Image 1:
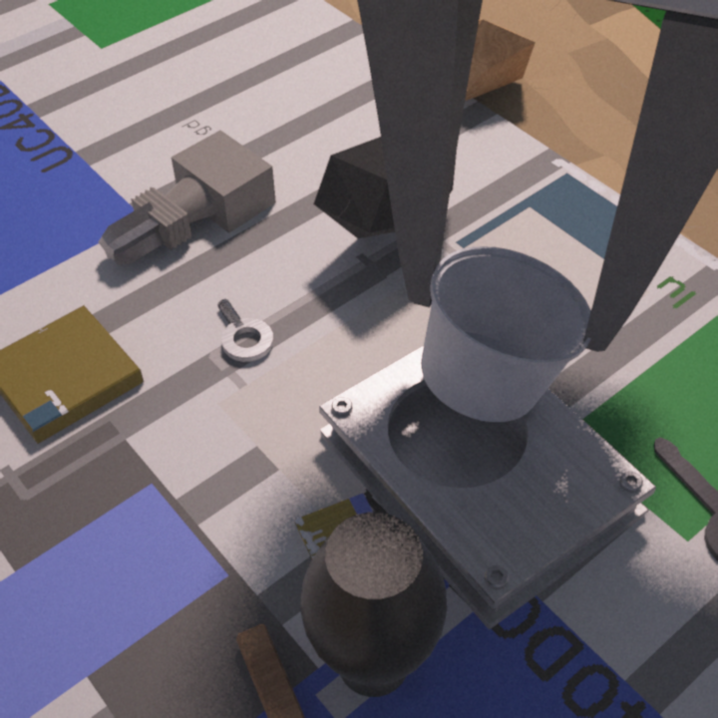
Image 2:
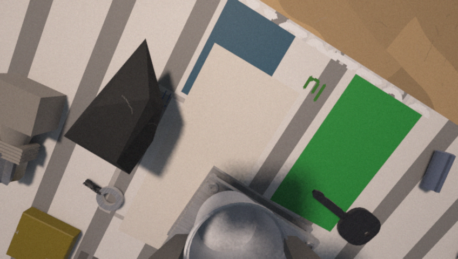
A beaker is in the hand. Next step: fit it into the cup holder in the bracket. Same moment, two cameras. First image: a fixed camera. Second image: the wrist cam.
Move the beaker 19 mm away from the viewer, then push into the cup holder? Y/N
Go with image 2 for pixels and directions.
No. Swing the beaker's rear end 11° to the left and 11° away from the viewer, pivoting on its leading end. Then make that move, and push it straight in.

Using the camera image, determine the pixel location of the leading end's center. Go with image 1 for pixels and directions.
(479, 375)

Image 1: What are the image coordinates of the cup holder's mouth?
(457, 428)

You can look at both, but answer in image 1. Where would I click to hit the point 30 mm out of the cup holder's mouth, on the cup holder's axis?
(463, 369)

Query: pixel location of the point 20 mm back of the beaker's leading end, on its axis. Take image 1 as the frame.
(499, 332)

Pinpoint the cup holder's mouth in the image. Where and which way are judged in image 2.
(226, 241)

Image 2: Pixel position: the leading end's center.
(227, 221)

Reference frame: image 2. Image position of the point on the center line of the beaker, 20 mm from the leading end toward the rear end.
(233, 239)

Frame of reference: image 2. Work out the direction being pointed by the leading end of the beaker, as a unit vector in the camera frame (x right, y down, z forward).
[-0.17, -0.04, 0.98]

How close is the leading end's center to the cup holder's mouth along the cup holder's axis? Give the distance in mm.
5 mm

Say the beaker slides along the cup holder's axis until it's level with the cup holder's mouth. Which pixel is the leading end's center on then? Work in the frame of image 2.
(227, 216)

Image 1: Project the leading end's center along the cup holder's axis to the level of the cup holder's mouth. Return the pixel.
(478, 385)
